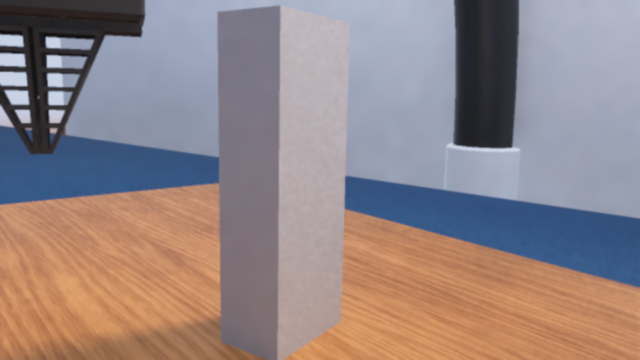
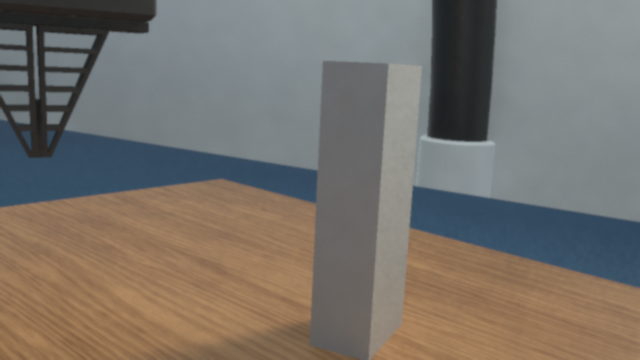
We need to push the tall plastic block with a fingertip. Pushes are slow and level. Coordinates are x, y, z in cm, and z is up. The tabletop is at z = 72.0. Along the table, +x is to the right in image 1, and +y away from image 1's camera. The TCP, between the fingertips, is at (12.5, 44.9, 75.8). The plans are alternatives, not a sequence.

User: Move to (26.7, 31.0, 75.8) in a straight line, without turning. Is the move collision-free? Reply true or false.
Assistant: false

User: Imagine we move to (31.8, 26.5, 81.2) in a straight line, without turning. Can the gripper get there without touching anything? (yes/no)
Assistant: no
